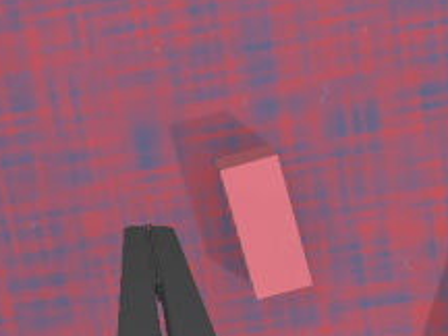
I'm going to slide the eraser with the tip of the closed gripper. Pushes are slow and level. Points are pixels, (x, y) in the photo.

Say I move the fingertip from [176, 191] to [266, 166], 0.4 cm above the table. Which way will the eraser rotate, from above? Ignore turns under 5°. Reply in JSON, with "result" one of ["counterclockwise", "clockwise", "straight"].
{"result": "clockwise"}
